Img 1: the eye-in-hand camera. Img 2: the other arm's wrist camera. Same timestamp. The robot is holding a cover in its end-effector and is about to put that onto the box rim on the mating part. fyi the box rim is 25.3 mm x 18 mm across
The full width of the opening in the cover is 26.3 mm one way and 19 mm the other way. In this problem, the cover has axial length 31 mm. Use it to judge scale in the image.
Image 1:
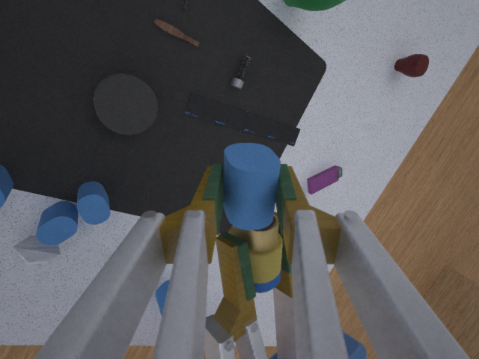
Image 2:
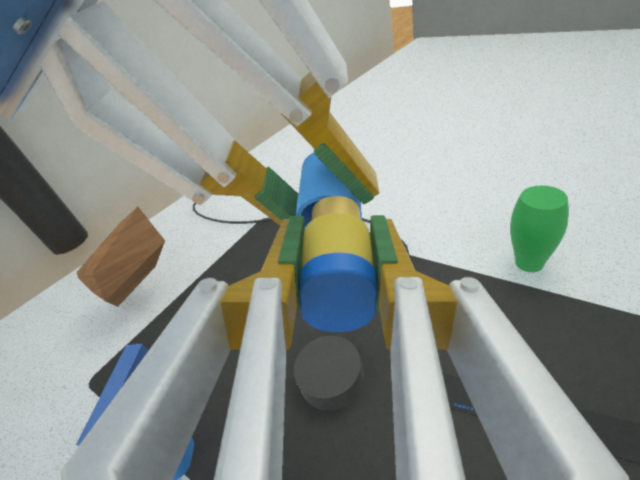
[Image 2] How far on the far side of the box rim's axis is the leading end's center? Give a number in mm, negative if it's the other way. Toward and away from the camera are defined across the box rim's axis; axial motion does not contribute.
3.1

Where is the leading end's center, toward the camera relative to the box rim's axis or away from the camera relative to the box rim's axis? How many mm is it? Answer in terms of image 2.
3.1 mm away

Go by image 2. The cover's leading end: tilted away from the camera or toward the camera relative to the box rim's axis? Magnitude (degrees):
4° away

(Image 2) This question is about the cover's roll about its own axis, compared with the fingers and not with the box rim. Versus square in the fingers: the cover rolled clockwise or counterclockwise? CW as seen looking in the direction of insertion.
counterclockwise

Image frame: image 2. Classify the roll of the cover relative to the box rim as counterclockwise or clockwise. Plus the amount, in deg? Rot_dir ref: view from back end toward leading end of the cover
23° clockwise

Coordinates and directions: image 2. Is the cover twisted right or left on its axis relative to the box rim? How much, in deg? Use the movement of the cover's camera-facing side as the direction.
23° left

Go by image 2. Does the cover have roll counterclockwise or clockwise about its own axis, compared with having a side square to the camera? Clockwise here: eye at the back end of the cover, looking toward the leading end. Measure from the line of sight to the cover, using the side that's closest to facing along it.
clockwise

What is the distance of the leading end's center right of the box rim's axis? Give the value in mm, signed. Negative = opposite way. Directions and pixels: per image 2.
-2.4

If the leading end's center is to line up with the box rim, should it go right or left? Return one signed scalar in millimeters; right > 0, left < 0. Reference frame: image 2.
2.4

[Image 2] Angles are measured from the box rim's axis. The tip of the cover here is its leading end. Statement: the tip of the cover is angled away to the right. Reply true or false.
false
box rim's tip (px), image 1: x=255, y=216
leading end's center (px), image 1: x=247, y=210
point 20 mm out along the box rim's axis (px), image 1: x=255, y=181
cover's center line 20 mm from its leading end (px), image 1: x=250, y=176
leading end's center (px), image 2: x=329, y=224
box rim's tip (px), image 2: x=335, y=223
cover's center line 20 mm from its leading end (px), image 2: x=330, y=192
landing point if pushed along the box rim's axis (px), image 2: x=329, y=229
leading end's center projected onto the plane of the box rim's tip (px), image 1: x=247, y=215

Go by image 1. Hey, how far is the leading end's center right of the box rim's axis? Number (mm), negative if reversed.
-3.8

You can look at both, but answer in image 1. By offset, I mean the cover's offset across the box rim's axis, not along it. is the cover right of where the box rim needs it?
no
